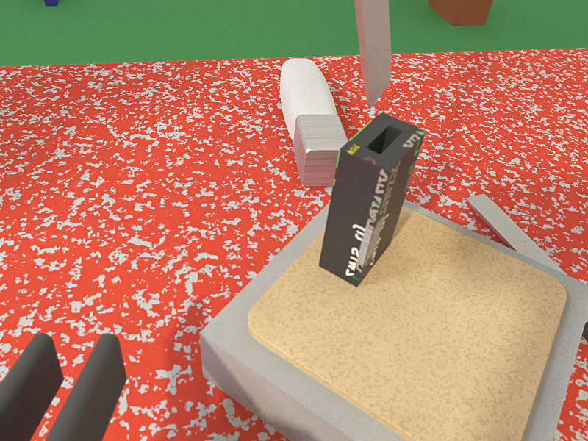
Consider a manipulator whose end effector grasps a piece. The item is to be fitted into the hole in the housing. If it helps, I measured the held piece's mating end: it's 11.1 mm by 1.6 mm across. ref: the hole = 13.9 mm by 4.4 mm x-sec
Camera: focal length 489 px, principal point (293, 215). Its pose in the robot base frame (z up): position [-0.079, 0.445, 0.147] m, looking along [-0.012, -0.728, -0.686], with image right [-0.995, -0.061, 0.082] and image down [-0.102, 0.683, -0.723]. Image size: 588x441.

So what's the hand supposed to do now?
Tilt the piece's back end 13° right and 14° away from the camera, pivoting on its tip. Shift the piece 4 mm right and 2 mm toward the camera. Then push it straight in.

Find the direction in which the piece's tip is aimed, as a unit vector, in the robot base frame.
[-0.27, -0.18, -0.95]

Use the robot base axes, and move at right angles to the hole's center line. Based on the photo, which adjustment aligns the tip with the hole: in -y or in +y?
+y

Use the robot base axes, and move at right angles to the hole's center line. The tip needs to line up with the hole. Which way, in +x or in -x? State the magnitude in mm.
4 mm -x

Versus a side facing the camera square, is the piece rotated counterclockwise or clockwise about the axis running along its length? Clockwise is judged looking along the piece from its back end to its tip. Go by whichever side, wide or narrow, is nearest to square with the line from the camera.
clockwise

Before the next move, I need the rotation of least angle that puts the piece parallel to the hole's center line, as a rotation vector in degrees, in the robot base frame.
[11, -16, 0]
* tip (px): (379, 94)
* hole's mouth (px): (384, 139)
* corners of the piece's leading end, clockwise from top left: (387, 81), (390, 81), (370, 108), (367, 107)
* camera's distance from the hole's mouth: 13.4 cm
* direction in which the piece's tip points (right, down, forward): [0.20, 0.59, 0.79]
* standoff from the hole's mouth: 12 mm
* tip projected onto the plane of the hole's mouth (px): (370, 132)
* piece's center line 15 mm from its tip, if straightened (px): (392, 36)
